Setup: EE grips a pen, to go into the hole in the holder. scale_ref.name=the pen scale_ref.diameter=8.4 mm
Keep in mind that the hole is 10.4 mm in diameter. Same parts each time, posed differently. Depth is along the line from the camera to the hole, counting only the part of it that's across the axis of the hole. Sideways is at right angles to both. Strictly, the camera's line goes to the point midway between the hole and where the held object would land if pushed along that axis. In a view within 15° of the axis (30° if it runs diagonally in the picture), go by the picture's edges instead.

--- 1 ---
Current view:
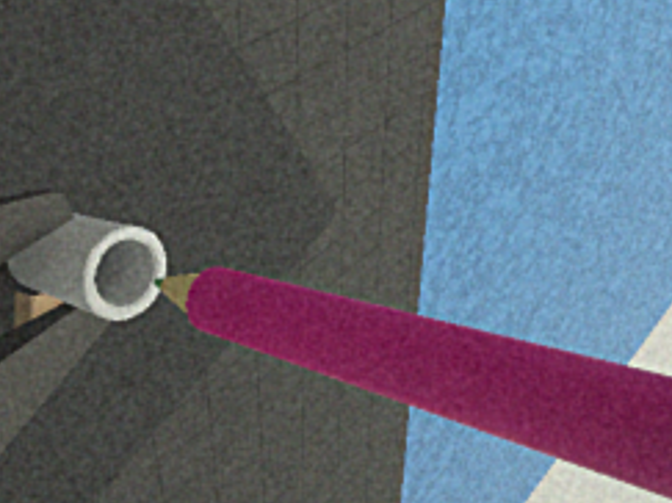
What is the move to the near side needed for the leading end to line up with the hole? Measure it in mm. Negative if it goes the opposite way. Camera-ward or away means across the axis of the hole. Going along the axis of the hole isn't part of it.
0
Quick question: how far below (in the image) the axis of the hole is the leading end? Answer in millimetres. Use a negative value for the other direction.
0
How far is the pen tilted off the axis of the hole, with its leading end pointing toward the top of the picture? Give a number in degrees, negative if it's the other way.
0
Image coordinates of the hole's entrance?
(126, 272)

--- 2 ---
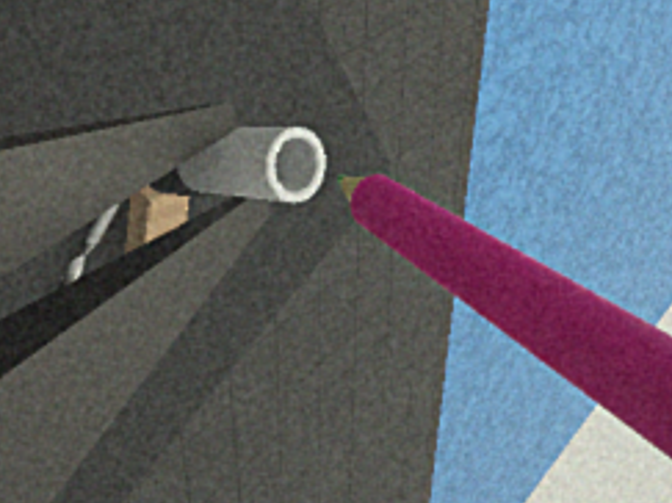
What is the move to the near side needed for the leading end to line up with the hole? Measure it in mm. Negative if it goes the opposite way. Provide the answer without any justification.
-3
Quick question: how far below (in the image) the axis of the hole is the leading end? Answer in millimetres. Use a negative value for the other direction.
2
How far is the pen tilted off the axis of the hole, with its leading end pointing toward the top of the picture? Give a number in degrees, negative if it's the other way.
10
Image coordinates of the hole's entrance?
(297, 164)

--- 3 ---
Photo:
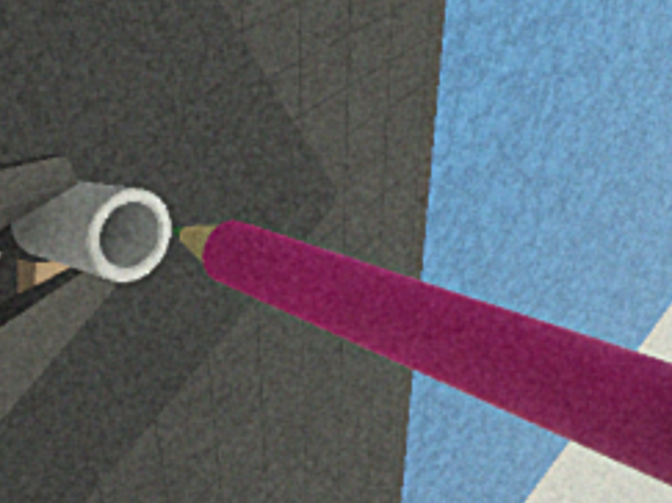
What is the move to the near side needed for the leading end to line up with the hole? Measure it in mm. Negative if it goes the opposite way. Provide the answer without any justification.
3
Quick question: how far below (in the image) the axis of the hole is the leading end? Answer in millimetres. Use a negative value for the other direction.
-2
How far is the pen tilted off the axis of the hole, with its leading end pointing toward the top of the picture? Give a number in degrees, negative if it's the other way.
5
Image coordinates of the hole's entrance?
(131, 234)

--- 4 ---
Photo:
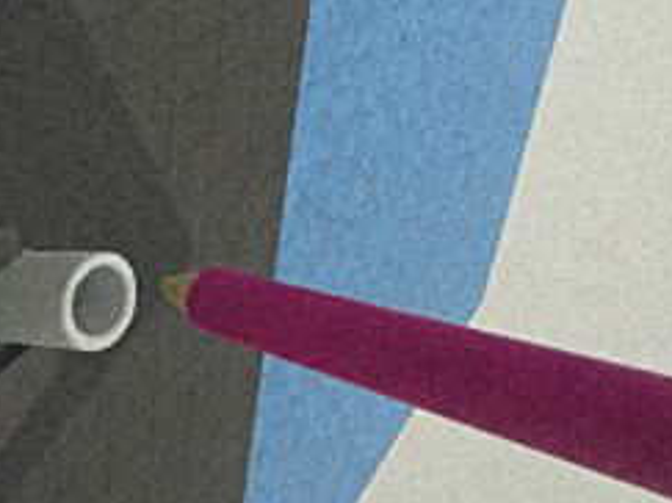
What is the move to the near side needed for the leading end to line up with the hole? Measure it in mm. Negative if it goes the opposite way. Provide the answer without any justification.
1
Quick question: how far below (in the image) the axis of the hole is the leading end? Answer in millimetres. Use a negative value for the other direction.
-3
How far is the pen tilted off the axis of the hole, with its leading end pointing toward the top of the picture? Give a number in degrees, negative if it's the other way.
7
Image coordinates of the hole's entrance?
(101, 300)

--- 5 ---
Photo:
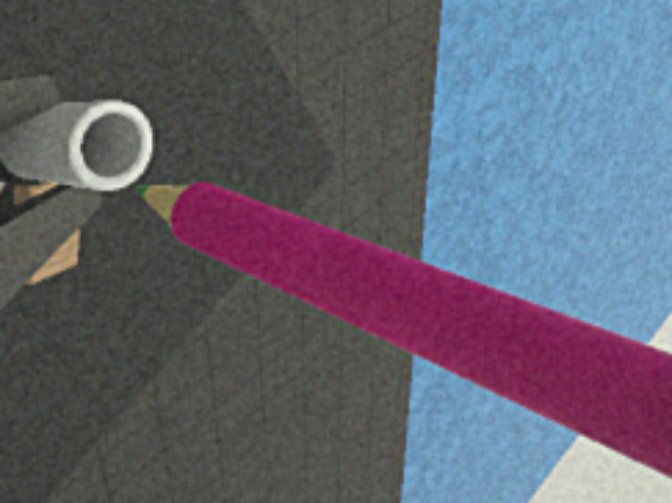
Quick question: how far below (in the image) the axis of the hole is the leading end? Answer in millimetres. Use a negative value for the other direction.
6
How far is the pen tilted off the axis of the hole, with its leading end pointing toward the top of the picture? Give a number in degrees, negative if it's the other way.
8
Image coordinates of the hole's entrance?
(113, 145)

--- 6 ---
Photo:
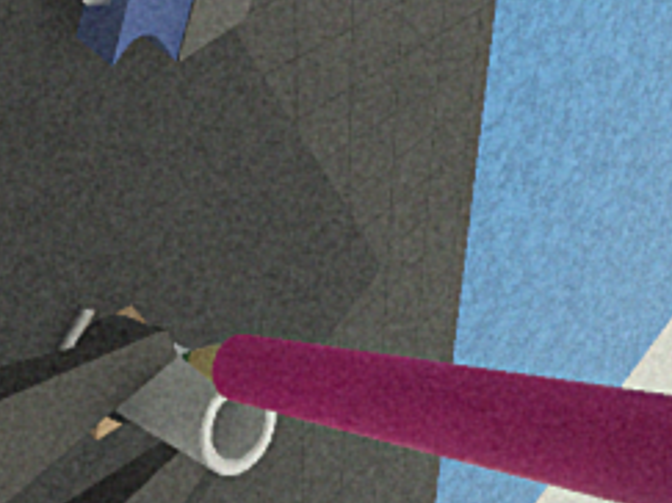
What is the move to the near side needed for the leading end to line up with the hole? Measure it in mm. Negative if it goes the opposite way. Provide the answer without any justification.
-17
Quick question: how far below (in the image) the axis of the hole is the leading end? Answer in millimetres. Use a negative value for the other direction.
-5
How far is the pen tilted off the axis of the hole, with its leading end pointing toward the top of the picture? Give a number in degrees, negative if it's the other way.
-5
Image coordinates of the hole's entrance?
(240, 425)

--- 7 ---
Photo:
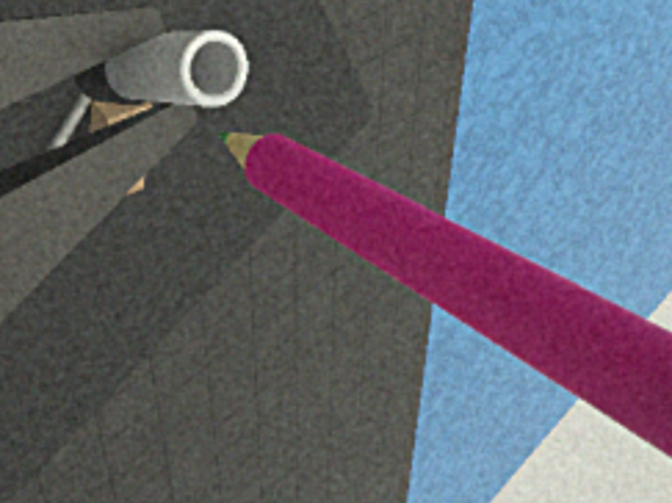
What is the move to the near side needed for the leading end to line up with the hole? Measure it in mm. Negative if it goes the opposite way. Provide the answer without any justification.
-7
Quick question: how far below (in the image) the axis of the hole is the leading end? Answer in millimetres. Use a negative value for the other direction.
11
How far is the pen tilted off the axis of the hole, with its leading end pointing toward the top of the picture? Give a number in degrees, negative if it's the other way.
10
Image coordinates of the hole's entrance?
(215, 68)

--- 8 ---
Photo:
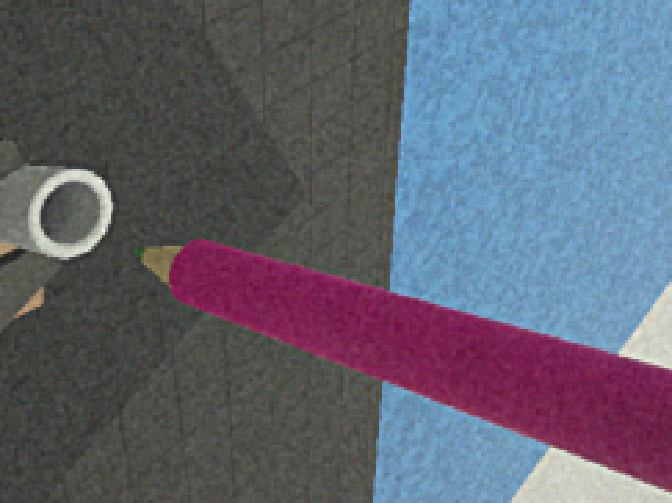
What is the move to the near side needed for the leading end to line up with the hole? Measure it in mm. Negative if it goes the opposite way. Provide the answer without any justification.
3
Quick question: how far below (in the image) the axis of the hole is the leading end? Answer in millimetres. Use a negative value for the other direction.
4
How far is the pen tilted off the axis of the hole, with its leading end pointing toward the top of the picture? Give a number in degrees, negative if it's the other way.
3
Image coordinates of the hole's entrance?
(72, 213)
